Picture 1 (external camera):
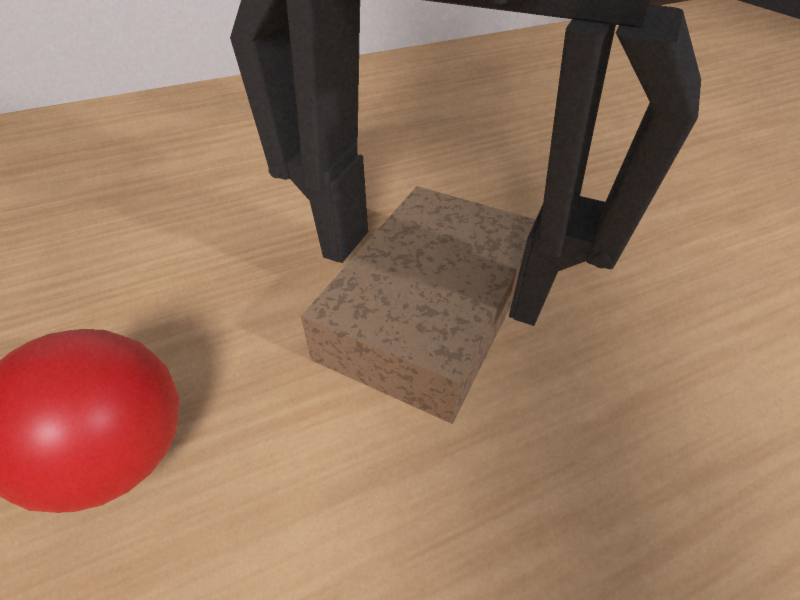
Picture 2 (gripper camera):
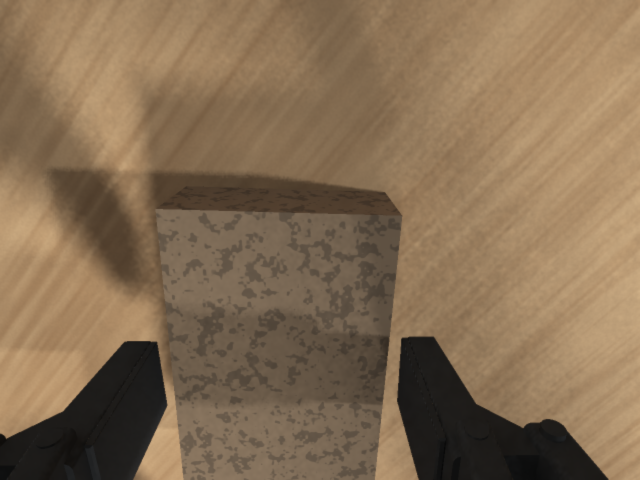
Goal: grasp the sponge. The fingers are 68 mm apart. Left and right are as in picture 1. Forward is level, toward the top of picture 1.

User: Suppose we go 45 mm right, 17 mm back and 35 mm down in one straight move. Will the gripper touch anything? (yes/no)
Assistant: yes
